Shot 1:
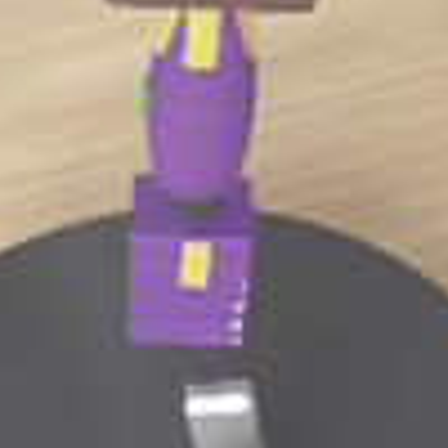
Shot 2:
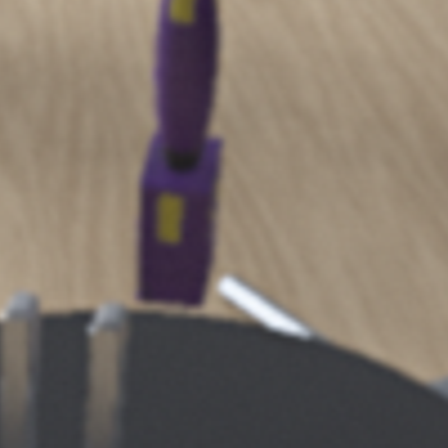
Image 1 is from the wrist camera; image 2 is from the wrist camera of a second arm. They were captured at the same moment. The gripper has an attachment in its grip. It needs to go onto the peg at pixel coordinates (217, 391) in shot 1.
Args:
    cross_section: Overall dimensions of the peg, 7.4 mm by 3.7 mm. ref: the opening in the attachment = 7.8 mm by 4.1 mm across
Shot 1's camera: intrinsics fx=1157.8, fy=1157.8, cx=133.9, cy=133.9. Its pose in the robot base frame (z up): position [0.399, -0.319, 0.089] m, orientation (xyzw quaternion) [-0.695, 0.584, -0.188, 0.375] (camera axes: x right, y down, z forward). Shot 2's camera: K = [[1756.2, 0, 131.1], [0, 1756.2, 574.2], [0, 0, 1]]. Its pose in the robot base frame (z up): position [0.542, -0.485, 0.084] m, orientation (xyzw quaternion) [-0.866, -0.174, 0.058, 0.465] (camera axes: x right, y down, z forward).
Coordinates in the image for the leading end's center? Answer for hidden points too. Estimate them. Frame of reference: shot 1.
(184, 313)

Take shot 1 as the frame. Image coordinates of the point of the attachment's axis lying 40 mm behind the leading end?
(206, 29)

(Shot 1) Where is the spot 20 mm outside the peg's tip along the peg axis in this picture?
(191, 270)

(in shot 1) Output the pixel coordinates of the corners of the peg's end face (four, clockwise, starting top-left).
(189, 383), (245, 379), (246, 398), (189, 403)

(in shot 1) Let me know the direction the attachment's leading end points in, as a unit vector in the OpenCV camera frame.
[-0.02, 0.74, 0.67]

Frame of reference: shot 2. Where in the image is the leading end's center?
(175, 279)

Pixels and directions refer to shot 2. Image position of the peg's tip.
(111, 311)

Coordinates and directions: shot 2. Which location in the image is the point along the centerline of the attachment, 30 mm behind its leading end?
(186, 68)

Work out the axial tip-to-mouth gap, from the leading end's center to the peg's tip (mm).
4.3 mm

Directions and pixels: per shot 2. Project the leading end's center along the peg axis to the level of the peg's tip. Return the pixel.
(173, 309)

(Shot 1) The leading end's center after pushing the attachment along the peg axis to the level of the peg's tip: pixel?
(190, 337)

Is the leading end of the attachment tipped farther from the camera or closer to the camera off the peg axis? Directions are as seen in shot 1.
Farther

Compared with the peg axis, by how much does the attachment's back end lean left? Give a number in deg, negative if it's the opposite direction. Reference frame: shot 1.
-11

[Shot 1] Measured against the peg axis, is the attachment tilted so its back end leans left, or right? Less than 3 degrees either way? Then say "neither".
Right

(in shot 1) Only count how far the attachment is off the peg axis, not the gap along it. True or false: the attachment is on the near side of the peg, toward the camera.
False

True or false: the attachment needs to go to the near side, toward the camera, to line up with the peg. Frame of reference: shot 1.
True

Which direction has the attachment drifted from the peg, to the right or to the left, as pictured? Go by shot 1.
It has drifted to the left.

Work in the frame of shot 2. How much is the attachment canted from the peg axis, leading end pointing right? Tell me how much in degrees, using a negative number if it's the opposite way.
+2
